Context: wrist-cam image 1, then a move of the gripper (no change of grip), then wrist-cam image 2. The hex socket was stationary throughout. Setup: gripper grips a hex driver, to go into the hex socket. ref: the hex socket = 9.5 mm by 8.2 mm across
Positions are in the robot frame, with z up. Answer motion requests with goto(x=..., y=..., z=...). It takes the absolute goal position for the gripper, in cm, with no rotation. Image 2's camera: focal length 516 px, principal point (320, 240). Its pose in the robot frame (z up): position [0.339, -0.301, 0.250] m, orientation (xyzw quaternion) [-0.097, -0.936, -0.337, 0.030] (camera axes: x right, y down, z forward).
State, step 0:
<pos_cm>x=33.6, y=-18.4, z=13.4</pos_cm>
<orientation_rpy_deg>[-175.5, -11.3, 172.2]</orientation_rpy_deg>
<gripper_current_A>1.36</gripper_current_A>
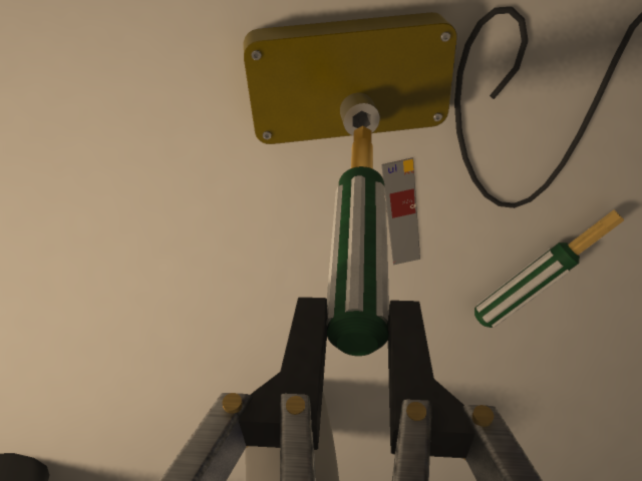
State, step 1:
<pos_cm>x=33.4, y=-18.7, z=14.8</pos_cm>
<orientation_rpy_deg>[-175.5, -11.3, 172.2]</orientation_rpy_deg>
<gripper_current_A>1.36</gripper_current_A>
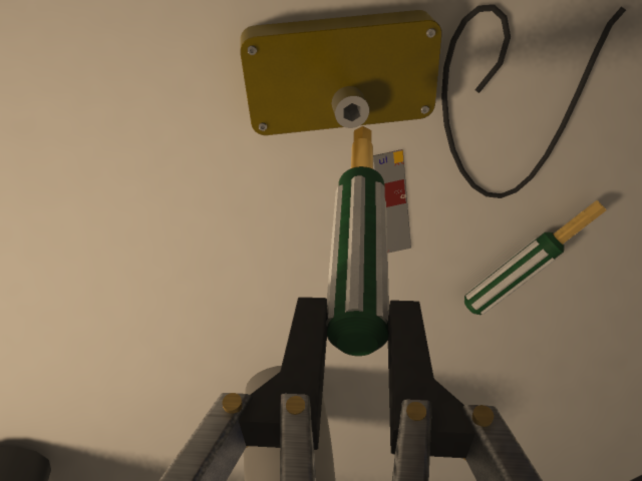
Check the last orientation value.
[-175.5, -11.3, 172.2]
